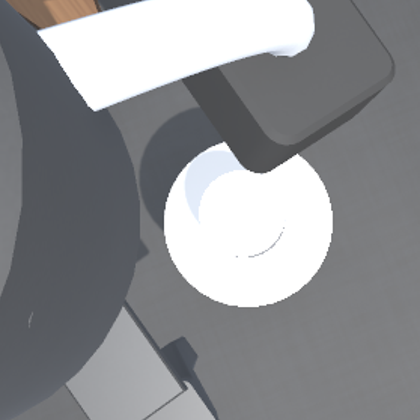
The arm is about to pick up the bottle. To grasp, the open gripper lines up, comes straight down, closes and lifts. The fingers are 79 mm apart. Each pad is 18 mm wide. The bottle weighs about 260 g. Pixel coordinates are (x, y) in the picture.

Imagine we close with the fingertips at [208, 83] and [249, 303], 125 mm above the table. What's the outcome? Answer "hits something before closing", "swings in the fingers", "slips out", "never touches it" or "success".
success
